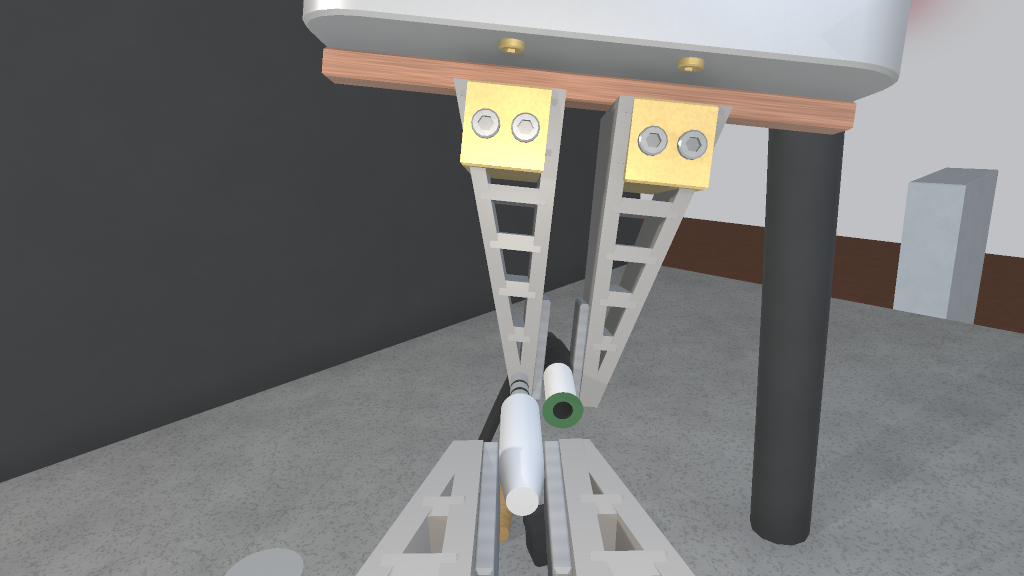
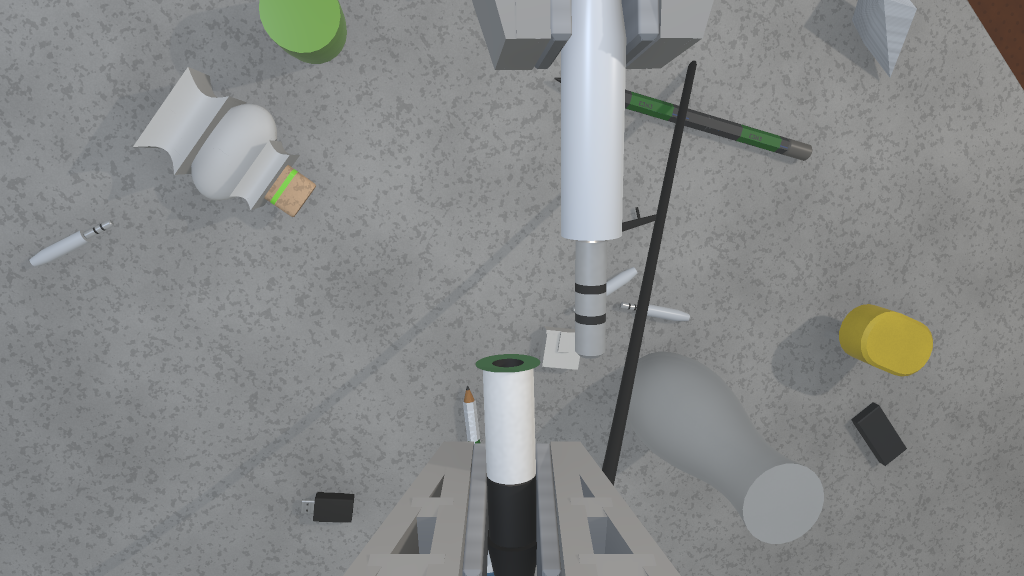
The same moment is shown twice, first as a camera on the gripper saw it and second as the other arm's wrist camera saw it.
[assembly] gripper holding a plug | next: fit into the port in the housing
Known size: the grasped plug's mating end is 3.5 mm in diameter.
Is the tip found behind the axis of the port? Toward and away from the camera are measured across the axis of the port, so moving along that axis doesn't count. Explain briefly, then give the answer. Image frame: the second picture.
The second picture: tip at (590, 354), port at (507, 363)
The first picture: tip at (519, 379), port at (562, 410)
Let g be the gap along the axis, d the offset away from the second picture's camera, and s the offset to the right in the second picture
s ≈ 10.0 mm
In the second picture it looks 0.6 mm out along the axis: 0.96 g + 0.28 d - 0.02 s = 0.6
In the first picture it looks -6.9 mm out along the axis: 0.51 g + 0.82 d - 0.25 s = -6.9
Solving: g = 2.9 mm, d = -7.2 mm
Answer: No
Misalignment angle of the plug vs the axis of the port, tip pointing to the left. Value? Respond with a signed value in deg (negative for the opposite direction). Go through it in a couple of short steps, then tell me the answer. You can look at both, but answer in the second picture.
Tip at (590, 354)
30 mm back along its center line: (592, 83)
If it were straight, that would be at (587, 85)
The difference has a component of 3.6 px to the right
At about 9.5 px/mm, that's 3.6 / 9.5 = 0.4 mm
Its rear end leans asin(0.4 / 30) = 1° that way, so its tip points to the left
Answer: 1
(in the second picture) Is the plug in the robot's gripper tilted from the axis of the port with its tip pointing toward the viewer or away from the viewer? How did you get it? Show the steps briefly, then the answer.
If it were straight, the plug would be seen about 74° from end-on
It's seen about 69° from end-on
Its rear end leans 74 - 69 = 5° toward the viewer, so its tip points away from the viewer
Answer: Away
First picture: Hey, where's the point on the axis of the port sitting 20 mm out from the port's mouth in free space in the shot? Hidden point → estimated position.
(571, 469)
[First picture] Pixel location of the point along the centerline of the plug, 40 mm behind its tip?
(522, 496)
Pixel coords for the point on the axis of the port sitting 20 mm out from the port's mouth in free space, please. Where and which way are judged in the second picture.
(503, 205)
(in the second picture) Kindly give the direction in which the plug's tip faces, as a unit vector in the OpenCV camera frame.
[0.02, 0.97, 0.25]
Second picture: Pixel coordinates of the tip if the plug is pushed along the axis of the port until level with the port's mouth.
(590, 379)
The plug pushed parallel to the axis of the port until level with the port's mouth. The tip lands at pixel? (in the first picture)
(519, 372)
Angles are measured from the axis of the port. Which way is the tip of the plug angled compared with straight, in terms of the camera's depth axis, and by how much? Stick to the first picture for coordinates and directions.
Away from the camera, 5°
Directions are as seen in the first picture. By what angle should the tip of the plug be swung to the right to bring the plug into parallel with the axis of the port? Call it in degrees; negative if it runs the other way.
0
